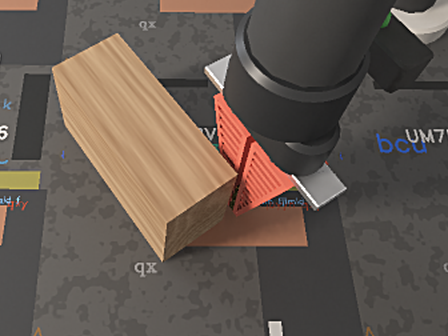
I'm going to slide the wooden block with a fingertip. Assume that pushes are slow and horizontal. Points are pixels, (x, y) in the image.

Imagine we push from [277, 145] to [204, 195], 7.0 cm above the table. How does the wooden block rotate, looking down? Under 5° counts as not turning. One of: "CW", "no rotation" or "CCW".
CW
